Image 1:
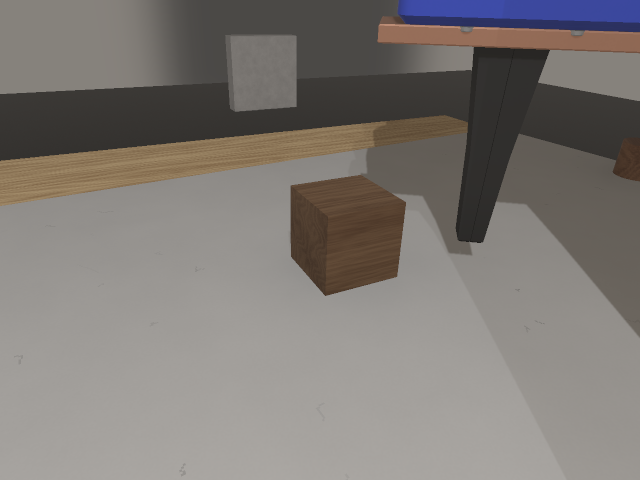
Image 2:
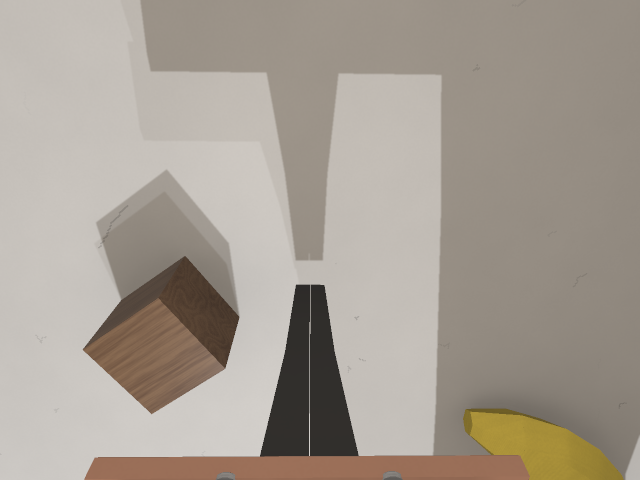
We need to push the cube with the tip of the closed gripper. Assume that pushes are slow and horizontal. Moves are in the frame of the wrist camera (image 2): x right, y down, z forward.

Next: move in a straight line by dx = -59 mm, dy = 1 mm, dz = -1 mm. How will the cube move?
It slides, and turns counterclockwise by about 35° (seen from above).

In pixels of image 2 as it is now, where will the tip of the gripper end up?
(154, 298)

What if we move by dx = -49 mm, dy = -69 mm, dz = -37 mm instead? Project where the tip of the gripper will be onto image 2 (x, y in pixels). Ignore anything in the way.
(144, 80)

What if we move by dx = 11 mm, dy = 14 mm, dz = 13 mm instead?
(338, 325)

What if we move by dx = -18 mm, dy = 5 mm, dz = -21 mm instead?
(254, 316)

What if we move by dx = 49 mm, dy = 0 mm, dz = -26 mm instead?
(458, 304)
